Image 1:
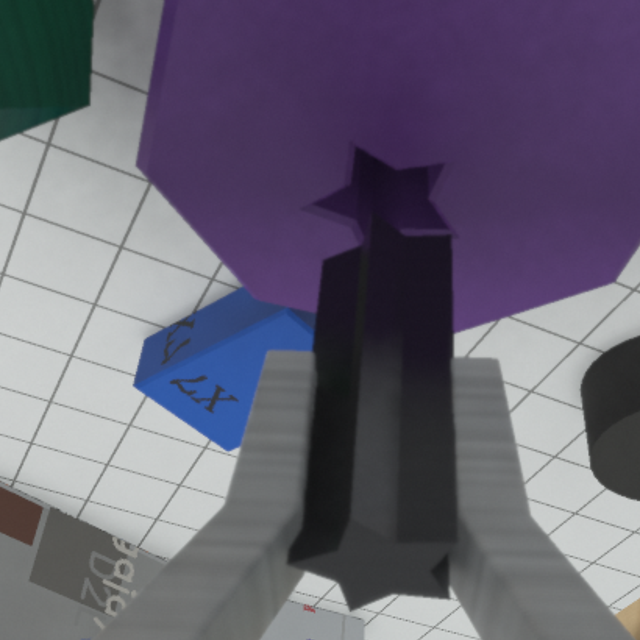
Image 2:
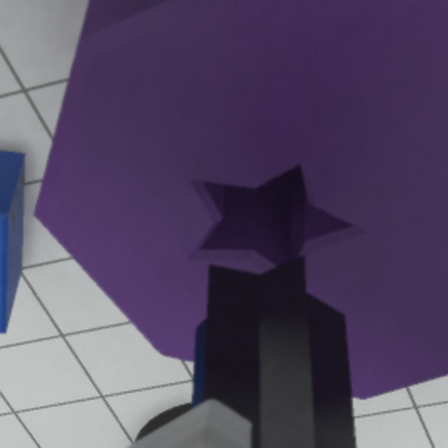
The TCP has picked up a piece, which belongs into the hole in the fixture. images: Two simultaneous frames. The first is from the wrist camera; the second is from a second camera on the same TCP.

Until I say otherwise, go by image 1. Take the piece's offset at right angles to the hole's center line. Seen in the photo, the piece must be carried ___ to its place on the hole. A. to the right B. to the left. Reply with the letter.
B
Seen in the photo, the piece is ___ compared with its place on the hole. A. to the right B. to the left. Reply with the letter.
A
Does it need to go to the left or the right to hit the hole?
left
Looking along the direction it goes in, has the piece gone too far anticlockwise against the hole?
No
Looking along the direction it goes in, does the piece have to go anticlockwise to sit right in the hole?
Yes
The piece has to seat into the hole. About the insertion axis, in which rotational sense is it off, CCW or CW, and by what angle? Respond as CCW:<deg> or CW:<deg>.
CW:7
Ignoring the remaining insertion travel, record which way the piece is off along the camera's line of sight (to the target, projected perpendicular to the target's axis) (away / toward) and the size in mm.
Away, 1.2 mm
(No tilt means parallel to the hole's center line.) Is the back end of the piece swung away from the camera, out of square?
No
